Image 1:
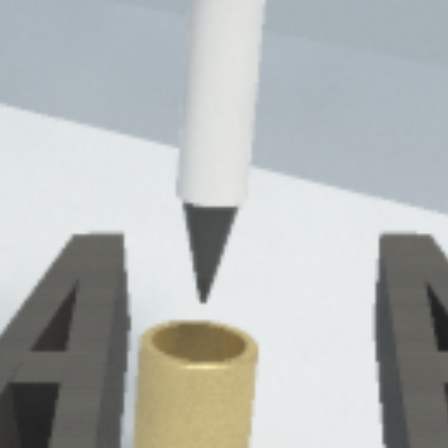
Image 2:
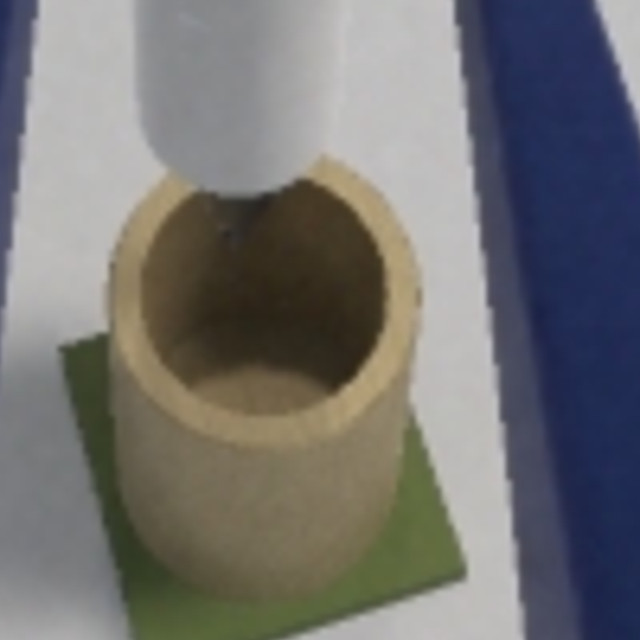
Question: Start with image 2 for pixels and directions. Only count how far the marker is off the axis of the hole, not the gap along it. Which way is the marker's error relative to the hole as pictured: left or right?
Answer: Left
